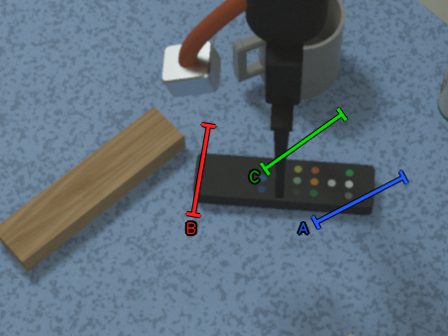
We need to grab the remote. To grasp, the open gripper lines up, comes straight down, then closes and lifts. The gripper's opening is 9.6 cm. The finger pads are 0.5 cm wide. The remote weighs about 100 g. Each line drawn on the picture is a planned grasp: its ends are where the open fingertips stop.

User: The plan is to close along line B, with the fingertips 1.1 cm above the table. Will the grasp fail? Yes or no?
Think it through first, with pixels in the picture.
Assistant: Open fingertips: [193, 214] and [208, 125]
Way in: clear.
The fingers overlap it by 0.6 cm from their tips.
Width at the pads: 4.4 cm
Once gripped, the pads press on it head-on.
Weight: about 100 g
Center of mass: [284, 184], 7.9 cm horizontally from the middle of where it's gripped
The pads can hold that.
Answer: No
